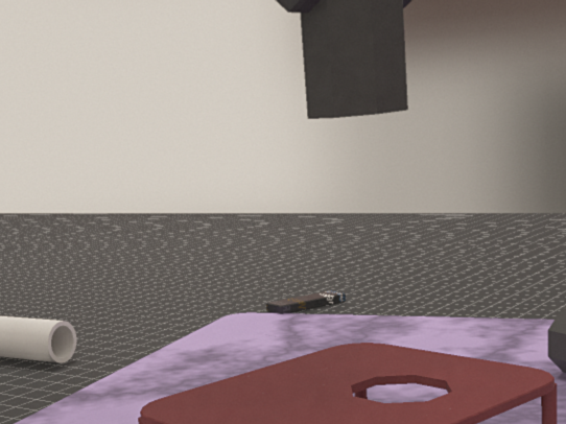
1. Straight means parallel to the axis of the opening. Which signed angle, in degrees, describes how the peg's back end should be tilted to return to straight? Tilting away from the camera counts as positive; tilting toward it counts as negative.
+2°

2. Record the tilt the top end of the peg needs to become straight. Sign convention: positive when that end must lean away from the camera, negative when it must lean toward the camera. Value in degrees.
2°

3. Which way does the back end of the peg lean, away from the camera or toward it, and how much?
Toward the camera, 2 degrees.

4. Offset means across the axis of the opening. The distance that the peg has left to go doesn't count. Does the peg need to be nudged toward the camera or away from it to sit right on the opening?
Away from it

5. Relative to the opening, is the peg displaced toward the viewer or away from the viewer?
Toward the viewer

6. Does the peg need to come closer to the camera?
No.

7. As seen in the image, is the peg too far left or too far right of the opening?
Too far left

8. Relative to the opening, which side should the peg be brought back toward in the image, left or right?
Right
